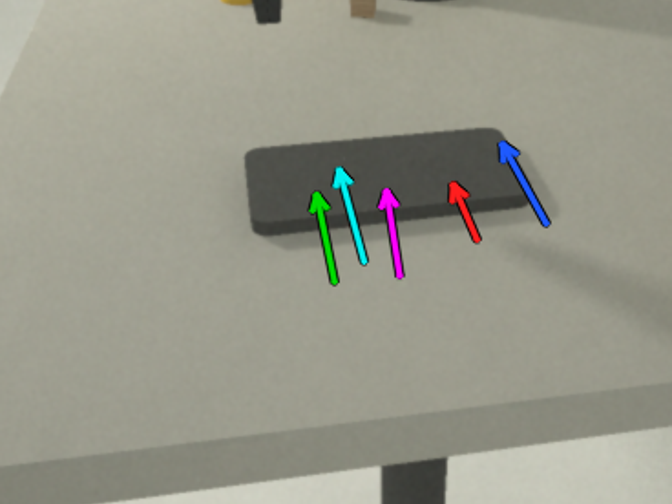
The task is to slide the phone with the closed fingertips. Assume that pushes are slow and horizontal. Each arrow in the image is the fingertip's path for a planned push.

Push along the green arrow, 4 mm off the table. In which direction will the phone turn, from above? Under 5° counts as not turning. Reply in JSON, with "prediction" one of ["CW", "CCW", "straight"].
{"prediction": "CW"}
